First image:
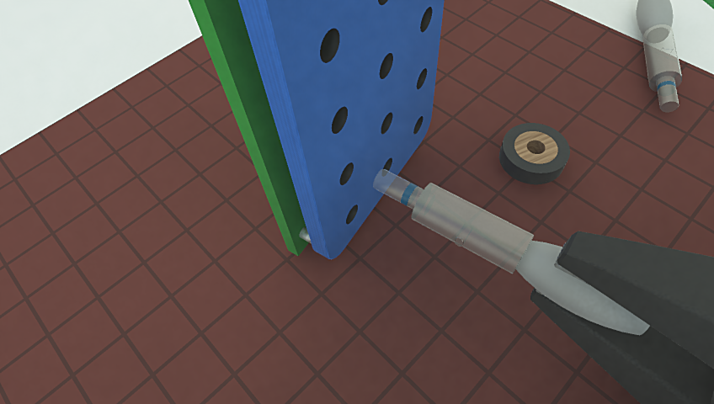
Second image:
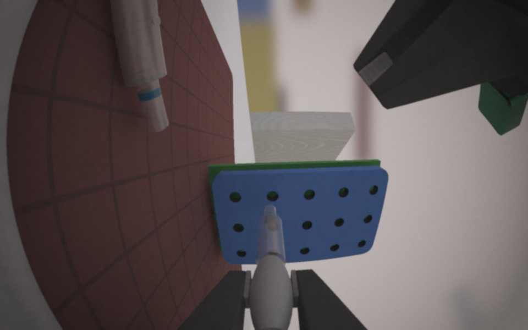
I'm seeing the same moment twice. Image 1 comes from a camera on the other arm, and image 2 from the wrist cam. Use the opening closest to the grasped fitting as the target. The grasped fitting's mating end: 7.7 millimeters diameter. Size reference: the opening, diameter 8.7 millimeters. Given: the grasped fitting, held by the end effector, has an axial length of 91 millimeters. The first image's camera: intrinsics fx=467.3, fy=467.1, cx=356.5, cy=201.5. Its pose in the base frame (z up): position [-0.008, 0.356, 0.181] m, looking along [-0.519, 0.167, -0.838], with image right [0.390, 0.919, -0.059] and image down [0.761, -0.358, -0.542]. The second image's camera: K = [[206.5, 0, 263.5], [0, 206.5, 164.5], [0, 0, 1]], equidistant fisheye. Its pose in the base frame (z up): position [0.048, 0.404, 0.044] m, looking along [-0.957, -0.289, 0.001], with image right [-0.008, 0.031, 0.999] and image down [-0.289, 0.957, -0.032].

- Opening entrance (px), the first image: (346, 174)
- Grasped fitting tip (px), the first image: (378, 178)
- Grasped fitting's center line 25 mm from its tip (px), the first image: (441, 211)
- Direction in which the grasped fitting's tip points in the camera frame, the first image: [-0.83, -0.46, 0.32]
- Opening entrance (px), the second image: (272, 196)
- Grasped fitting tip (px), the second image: (270, 209)
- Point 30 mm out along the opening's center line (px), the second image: (275, 218)
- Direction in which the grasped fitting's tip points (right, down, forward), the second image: [0.02, -0.28, 0.96]
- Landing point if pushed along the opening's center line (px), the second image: (269, 203)
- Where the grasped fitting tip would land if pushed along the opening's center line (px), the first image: (355, 167)

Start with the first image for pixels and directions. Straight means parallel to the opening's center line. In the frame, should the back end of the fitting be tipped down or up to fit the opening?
up

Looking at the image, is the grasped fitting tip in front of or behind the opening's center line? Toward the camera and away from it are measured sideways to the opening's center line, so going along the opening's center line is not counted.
Behind

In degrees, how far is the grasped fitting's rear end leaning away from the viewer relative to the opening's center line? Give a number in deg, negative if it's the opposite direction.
1

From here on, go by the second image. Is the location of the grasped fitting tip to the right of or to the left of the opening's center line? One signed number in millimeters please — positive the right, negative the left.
-2.6

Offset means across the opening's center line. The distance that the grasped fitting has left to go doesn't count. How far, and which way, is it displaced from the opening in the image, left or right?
2.6 mm left
